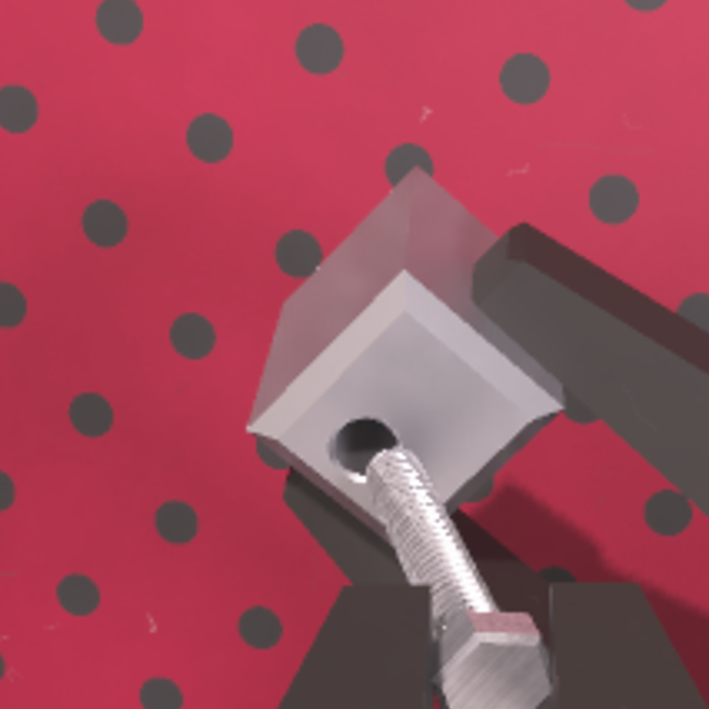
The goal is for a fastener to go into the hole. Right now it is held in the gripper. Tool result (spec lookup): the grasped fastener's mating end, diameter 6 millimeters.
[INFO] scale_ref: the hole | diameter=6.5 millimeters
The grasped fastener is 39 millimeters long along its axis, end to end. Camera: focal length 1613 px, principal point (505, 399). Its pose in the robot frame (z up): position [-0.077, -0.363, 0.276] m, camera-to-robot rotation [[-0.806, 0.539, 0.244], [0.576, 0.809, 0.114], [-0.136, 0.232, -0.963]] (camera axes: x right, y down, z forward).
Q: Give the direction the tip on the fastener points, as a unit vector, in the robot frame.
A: [0.22, -0.38, -0.90]

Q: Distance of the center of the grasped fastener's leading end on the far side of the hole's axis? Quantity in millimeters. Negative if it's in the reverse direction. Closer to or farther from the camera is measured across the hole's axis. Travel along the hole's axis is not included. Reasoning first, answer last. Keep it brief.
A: Tip at (393, 473), hole at (365, 449)
Gap along the axis ≈ 1.1 mm
Pushed straight in, it lands at (393, 467)
Its miss has a component of 14.9 px away from the camera
Scale that way ≈ 8.78 px/mm
Offset = 14.9 / 8.78 = 1.7 mm
Answer: 1.7

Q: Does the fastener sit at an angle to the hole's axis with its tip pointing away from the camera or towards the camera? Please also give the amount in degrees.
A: 3 degrees away

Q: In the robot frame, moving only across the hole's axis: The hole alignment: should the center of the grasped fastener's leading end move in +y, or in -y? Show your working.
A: Move right ≈ -3.0 mm, along [-0.71, 0.68, -0.18]
Move away from the camera ≈ -1.7 mm, along [0.70, 0.69, -0.18]
y: -3.0 × 0.68 + -1.7 × 0.69 = -3.2 mm
Answer: -y

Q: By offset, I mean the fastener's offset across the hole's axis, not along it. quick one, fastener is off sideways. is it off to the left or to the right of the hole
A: to the right

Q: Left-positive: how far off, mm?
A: -3.0 mm

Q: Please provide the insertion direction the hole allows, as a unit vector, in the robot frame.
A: [0.00, -0.25, -0.97]

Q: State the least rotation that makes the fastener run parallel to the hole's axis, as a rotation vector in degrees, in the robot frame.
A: [8, 12, -3]

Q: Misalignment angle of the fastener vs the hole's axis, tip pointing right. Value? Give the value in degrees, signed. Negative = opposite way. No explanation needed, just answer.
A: -15

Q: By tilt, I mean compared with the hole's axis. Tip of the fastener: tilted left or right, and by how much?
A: Left by 15°
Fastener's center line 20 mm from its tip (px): (440, 570)
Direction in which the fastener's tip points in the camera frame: [-0.27, -0.39, 0.88]
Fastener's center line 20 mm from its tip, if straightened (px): (382, 578)
